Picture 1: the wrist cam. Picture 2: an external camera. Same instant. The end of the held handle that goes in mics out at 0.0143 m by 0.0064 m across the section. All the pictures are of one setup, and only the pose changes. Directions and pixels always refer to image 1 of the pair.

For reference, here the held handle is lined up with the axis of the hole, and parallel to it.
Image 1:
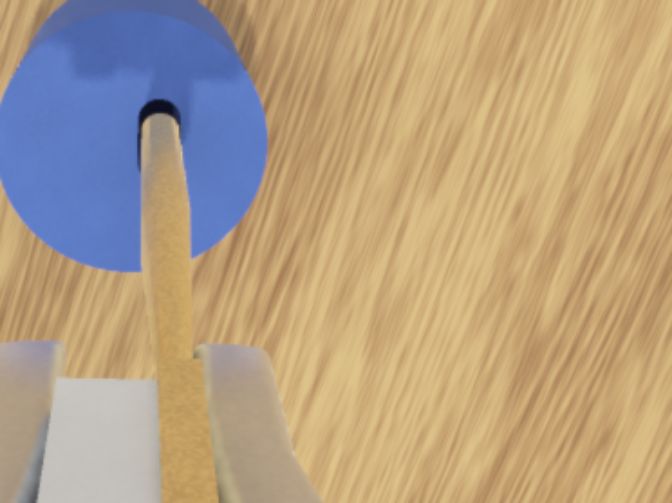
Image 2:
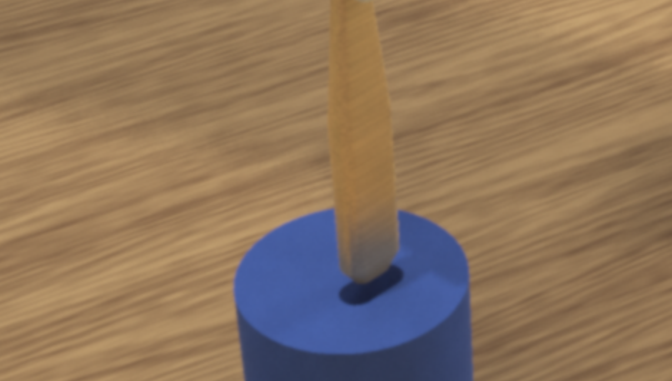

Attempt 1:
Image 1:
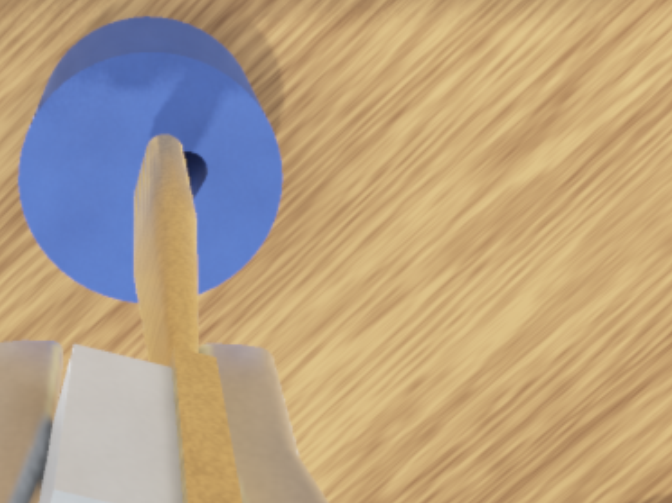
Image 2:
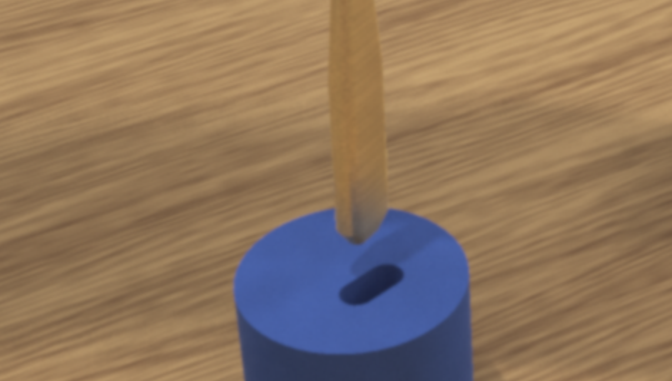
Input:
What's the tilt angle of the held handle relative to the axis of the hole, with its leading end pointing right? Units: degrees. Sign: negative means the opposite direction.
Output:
-0.5
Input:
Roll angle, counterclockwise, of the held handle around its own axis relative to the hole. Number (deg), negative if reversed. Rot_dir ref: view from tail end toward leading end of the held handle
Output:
14.1

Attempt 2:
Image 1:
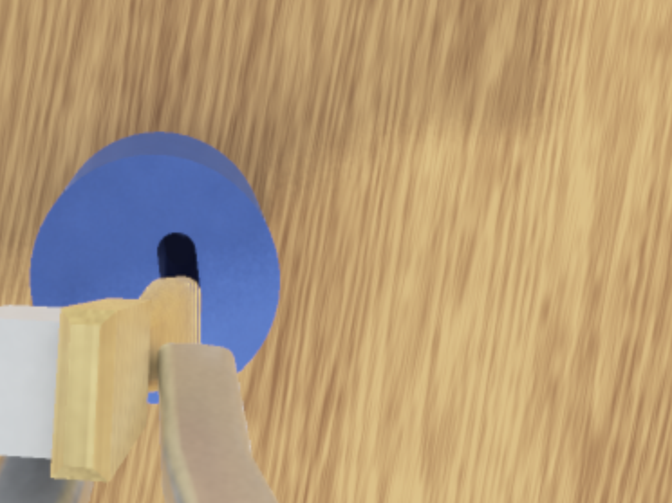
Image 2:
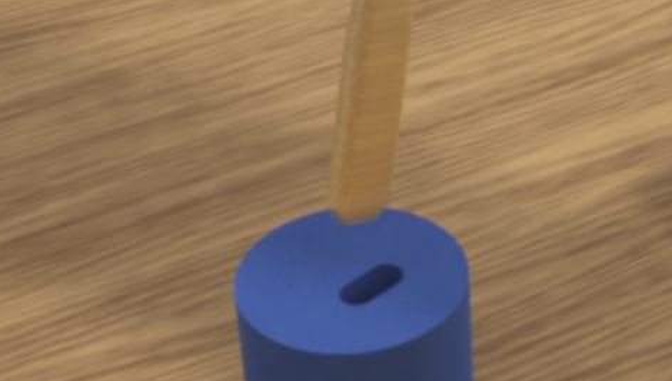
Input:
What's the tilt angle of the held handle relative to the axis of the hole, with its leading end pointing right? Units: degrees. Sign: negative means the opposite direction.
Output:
3.9
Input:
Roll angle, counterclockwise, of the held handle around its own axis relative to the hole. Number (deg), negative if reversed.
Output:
-7.6

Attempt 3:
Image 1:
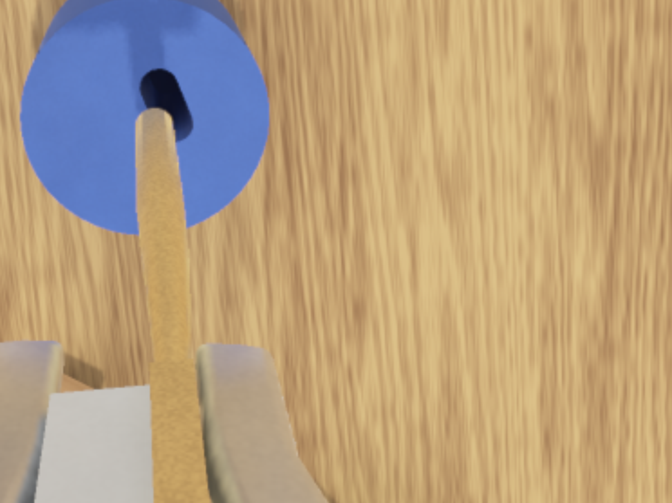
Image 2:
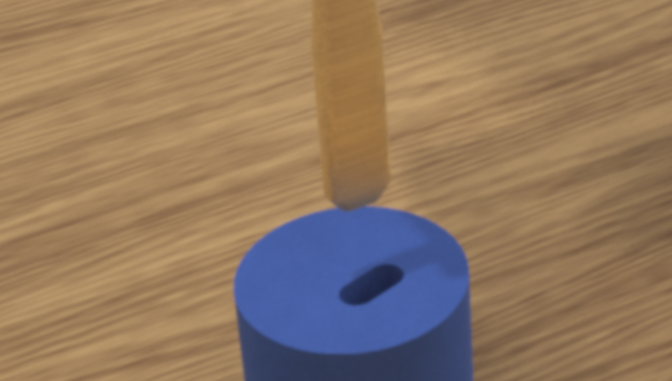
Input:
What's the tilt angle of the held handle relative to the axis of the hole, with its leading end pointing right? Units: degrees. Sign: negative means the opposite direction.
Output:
0.0
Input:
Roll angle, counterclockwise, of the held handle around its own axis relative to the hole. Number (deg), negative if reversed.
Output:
-16.2
